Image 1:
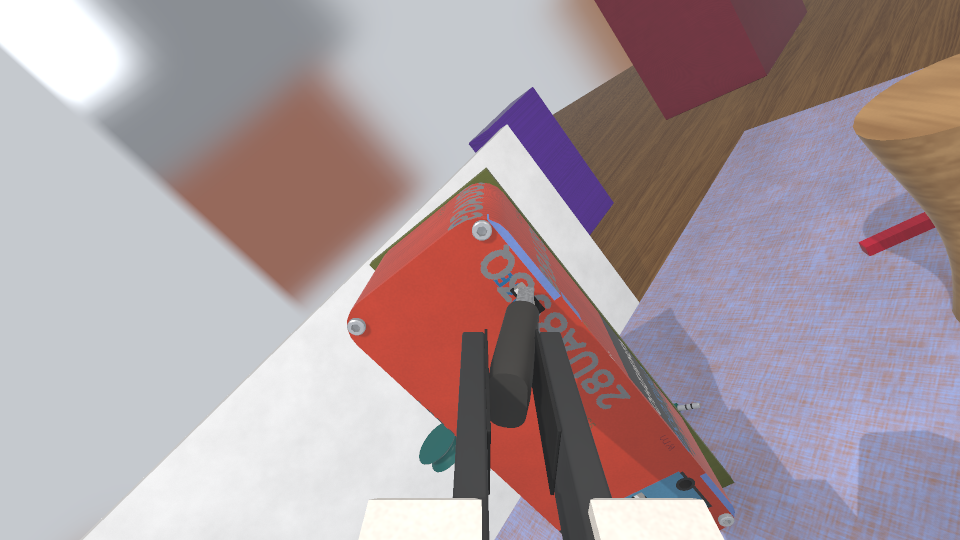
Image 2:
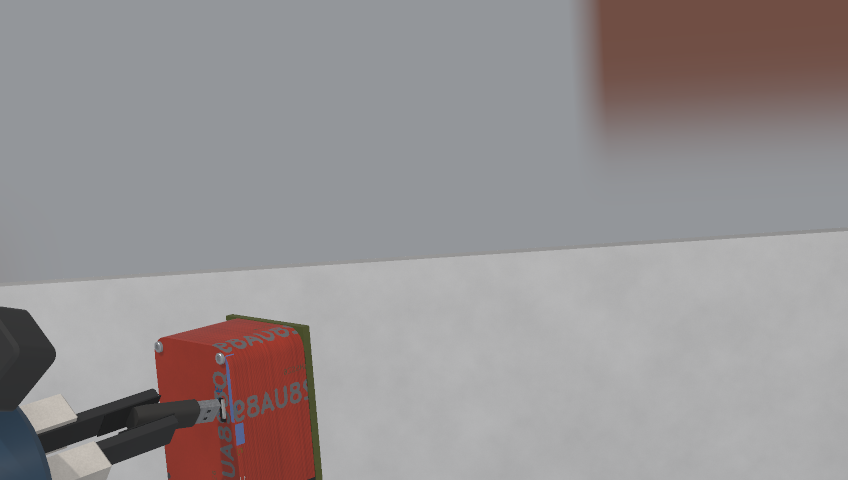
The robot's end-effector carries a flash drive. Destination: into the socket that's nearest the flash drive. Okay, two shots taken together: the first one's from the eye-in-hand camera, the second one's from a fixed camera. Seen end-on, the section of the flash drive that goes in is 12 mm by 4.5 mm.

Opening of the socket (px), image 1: (527, 299)
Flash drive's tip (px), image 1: (525, 304)
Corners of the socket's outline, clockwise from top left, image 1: (509, 290), (522, 281), (545, 309), (533, 317)
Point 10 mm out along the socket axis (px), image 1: (530, 316)
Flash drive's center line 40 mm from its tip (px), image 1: (509, 387)
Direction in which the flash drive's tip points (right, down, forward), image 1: [0.19, -0.38, 0.90]
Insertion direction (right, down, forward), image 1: [0.03, -0.41, 0.91]
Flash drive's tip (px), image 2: (215, 410)
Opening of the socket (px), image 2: (222, 409)
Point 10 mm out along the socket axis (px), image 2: (205, 415)
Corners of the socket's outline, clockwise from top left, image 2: (218, 397), (224, 398), (226, 422), (220, 421)
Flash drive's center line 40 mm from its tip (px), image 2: (141, 419)
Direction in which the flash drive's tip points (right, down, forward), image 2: [0.77, -0.03, 0.64]
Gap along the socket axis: 4 mm
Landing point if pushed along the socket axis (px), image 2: (221, 408)
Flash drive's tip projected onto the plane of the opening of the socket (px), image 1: (524, 299)
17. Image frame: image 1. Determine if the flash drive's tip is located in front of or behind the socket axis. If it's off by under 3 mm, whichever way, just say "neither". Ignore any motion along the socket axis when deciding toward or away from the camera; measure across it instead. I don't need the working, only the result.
neither
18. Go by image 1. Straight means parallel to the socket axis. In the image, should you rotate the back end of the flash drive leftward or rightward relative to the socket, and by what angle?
Rightward, 9.0°
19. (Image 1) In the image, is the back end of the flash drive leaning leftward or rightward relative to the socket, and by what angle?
Leftward, 9.0°
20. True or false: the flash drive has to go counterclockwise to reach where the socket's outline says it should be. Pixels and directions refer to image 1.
True.
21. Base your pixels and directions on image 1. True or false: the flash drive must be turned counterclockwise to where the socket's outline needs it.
True
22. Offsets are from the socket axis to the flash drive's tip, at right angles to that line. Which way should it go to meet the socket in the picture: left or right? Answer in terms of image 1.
Right
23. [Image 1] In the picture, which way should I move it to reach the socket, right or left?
right
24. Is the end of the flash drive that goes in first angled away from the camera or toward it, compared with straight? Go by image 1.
away
